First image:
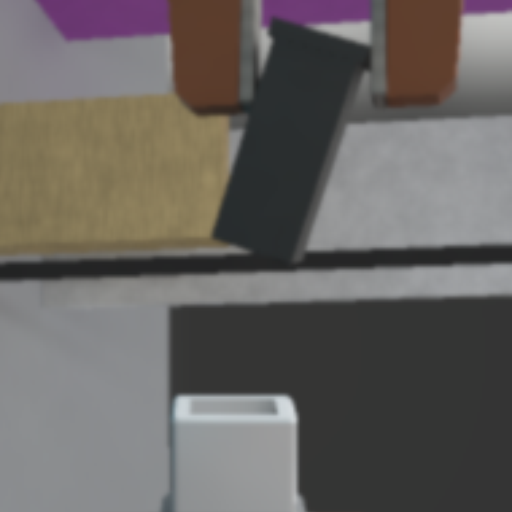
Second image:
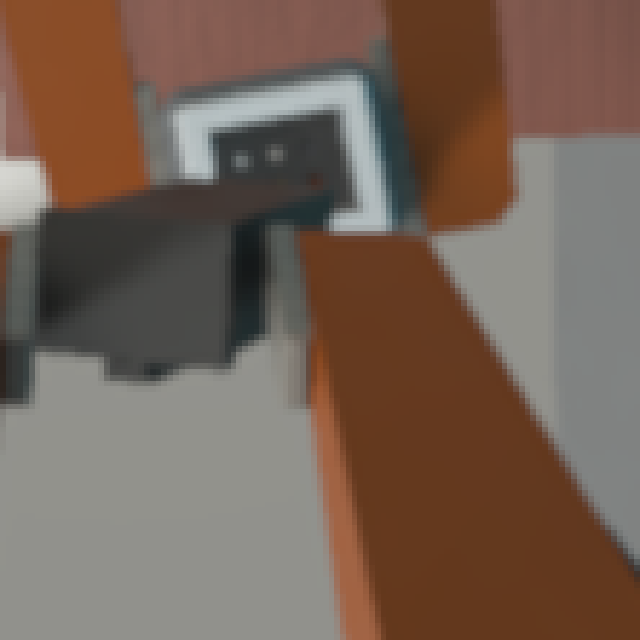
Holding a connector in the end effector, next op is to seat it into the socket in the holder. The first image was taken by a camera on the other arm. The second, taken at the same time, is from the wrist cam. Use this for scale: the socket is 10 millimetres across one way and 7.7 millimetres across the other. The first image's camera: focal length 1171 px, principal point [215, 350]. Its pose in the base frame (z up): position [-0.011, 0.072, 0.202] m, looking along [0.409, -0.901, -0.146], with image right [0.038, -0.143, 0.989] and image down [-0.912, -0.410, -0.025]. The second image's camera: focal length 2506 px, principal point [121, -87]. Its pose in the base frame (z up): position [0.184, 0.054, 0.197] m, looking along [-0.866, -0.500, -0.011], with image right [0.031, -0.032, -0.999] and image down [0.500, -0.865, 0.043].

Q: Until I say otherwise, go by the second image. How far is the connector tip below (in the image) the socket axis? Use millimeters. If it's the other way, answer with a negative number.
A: 4.1
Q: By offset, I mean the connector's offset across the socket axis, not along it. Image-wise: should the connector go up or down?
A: Up
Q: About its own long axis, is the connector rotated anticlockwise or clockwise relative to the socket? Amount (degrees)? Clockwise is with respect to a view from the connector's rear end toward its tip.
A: 13.6 deg clockwise
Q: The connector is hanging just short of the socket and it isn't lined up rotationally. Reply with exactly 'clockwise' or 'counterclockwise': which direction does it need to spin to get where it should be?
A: counterclockwise
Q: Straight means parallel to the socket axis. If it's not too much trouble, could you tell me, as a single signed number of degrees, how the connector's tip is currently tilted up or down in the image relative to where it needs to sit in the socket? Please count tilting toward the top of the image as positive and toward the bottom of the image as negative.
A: +3.6°
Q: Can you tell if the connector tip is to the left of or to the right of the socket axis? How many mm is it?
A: 2.0 mm left
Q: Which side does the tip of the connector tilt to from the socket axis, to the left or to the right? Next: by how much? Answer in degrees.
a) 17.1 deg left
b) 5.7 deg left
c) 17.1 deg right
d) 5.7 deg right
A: c
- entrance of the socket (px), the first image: [233, 406]
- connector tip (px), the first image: [256, 251]
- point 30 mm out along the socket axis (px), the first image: [233, 141]
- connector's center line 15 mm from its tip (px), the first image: [297, 124]
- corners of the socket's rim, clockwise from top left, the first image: [190, 399], [275, 399], [278, 415], [188, 415]
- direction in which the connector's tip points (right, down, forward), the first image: [-0.30, 0.94, 0.17]
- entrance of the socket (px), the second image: [284, 170]
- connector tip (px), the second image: [259, 239]
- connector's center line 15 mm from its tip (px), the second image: [187, 267]
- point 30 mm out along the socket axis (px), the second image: [294, 180]
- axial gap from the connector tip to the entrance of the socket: 17.5 mm
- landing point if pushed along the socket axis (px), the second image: [257, 228]
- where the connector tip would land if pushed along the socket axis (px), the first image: [255, 399]
